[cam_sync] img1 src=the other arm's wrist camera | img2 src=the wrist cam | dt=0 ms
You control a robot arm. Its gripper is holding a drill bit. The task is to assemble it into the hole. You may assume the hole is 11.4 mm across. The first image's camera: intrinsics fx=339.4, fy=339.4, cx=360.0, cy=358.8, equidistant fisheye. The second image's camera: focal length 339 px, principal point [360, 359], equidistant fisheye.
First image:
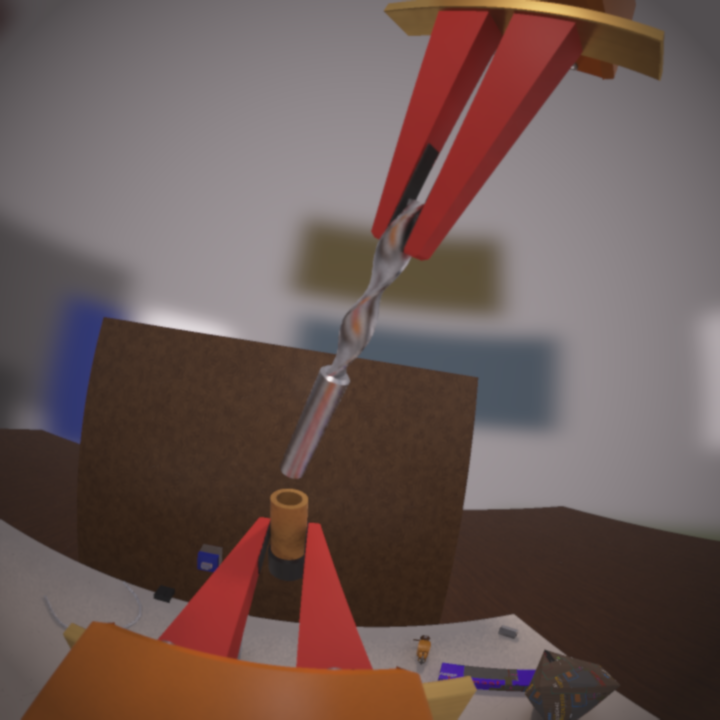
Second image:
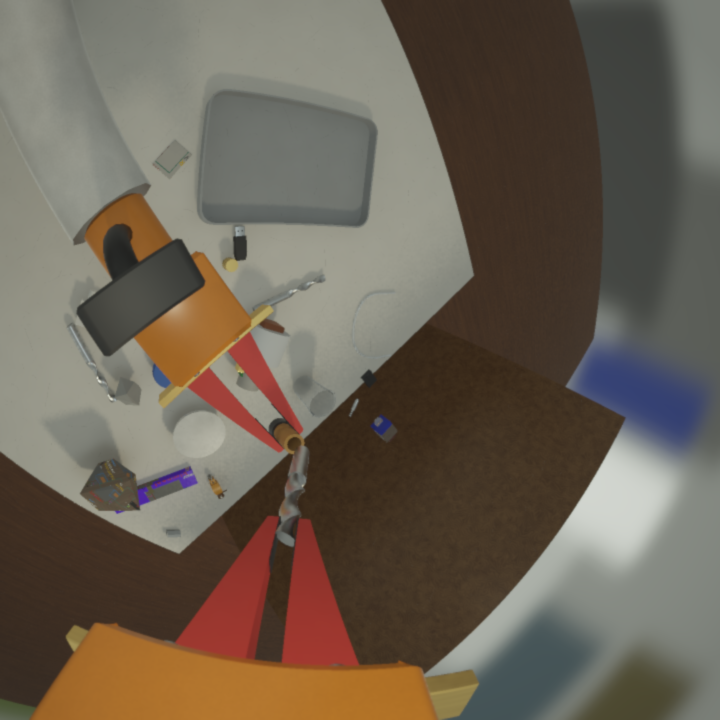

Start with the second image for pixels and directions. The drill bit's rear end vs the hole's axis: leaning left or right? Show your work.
Leading end at [302, 452]
50 mm back along its center line: [296, 480]
If it were straight, that would be at [330, 479]
The difference has a component of 31.5 px left
At about 1.58 px/mm, that's 31.5 / 1.58 = 19.9 mm
Its rear end leans asin(19.9 / 50) = 23° that way, so its leading end points right
=> Left
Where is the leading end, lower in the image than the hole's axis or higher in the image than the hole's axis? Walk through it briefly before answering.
Leading end at [302, 452], hole at [294, 444]
Gap along the axis ≈ 12.5 mm
Pushed straight in, it lands at [296, 446]
Its miss has a component of 3.0 px down in the image
Scale that way ≈ 1.22 px/mm
Offset = 3.0 / 1.22 = 2.5 mm
=> Lower
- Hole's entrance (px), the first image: [289, 498]
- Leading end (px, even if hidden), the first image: [291, 470]
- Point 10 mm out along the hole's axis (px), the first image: [290, 478]
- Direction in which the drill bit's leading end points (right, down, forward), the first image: [-0.41, 0.83, 0.38]
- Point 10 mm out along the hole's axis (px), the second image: [298, 448]
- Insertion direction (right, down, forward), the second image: [-0.49, -0.10, 0.87]
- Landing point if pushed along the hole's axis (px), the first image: [290, 494]
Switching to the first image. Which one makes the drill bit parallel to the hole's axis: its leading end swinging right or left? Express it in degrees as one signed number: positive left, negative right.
-15
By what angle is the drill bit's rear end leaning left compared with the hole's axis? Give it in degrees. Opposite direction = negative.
-15
